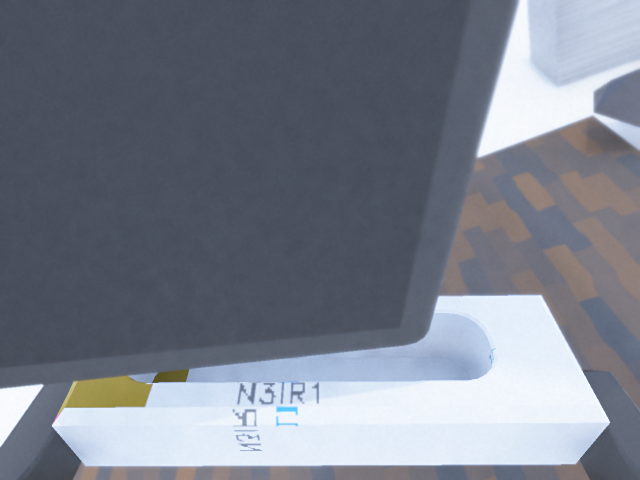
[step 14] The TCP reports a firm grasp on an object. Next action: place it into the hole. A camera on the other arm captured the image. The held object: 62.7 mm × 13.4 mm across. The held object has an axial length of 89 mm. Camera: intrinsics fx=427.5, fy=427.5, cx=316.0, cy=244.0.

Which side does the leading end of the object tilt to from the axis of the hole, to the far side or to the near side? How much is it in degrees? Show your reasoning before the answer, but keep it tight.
If it were straight, the object would be seen about 41° from end-on
It's seen about 43° from end-on
Its rear end leans 43 - 41 = 2° to the far side, so its leading end points to the near side
So: Near side, 2°
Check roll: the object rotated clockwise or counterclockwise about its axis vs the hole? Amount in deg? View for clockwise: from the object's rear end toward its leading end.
Counterclockwise, 9°
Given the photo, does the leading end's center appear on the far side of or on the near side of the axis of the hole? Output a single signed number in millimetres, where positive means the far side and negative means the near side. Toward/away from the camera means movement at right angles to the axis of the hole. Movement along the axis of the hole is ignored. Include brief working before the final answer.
Leading end at (215, 333), hole at (307, 343)
Gap along the axis ≈ 12.4 mm
Pushed straight in, it lands at (228, 381)
Its miss has a component of 22.3 px to the near side
Scale that way ≈ 4.99 px/mm
Offset = 22.3 / 4.99 = 4.5 mm
So: -4.5
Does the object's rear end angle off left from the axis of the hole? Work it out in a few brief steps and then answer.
Leading end at (215, 333)
30 mm back along its center line: (183, 132)
If it were straight, that would be at (163, 140)
The difference has a component of 20.2 px right
At about 10.33 px/mm, that's 20.2 / 10.33 = 2.0 mm
Its rear end leans asin(2.0 / 30) = 4° that way, so its leading end points left
So: No
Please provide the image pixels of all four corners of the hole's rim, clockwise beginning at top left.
(140, 314), (478, 311), (503, 378), (112, 381)
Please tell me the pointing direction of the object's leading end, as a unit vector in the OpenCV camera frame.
[-0.03, 0.80, 0.59]
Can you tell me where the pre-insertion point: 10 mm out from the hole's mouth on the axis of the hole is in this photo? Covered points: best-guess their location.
(305, 305)
